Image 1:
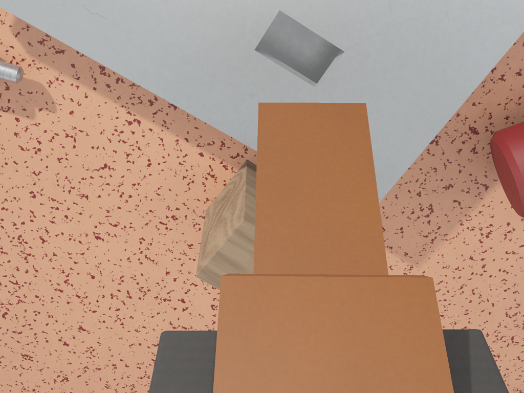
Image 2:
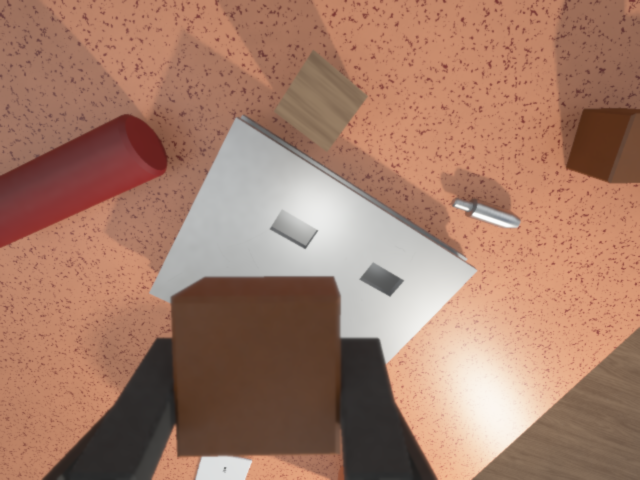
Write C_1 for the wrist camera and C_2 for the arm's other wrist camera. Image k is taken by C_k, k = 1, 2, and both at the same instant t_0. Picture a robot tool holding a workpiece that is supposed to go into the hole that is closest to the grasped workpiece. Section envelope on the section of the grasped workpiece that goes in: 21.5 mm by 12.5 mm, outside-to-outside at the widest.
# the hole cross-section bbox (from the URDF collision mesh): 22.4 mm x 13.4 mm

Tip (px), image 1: (310, 125)
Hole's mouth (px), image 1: (299, 51)
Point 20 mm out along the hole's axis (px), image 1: (303, 74)
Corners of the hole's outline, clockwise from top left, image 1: (279, 10), (344, 51), (318, 89), (254, 50)
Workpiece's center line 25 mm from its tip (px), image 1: (315, 221)
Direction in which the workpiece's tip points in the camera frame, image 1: [0.02, -0.78, 0.63]
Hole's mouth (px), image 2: (294, 229)
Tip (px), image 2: (285, 292)
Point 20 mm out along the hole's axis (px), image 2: (291, 246)
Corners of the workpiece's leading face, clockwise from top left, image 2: (256, 276), (314, 275), (314, 308), (257, 309)
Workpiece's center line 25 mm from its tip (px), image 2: (279, 312)
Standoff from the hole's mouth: 55.6 mm
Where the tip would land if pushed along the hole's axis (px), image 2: (295, 232)
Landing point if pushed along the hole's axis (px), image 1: (297, 45)

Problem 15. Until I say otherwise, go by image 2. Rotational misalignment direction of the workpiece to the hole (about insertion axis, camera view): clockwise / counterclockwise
counterclockwise

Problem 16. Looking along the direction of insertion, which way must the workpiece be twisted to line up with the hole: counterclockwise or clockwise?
clockwise

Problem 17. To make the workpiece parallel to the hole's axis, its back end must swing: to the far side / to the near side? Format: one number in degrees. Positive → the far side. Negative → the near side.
20.6

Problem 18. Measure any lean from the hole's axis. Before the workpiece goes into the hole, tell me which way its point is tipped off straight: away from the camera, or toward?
Away

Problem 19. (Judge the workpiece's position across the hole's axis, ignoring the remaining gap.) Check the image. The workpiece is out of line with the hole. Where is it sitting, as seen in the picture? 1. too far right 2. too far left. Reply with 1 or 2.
1

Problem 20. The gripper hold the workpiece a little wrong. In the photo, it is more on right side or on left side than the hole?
Right side

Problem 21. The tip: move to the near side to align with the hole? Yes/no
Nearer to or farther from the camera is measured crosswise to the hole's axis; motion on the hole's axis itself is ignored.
Yes

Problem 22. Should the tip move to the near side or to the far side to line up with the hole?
Near side

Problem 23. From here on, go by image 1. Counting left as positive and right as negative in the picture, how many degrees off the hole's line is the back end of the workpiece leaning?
4.8°

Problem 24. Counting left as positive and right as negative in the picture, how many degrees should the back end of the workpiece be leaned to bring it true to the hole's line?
-4.8°
